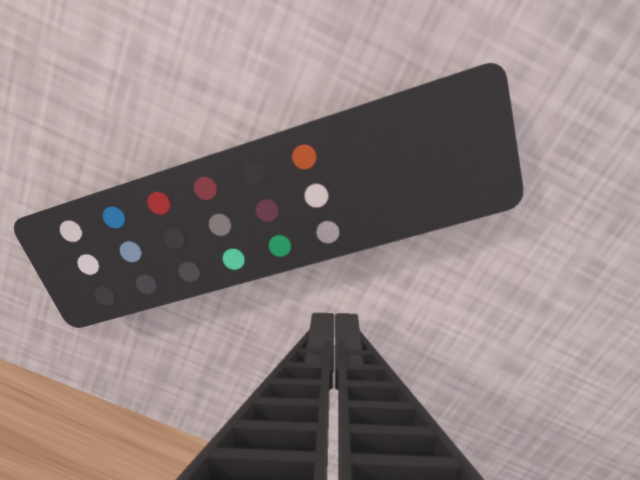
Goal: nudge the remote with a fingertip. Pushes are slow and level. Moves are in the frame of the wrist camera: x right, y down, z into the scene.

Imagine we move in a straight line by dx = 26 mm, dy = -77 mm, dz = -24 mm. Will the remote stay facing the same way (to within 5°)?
No.
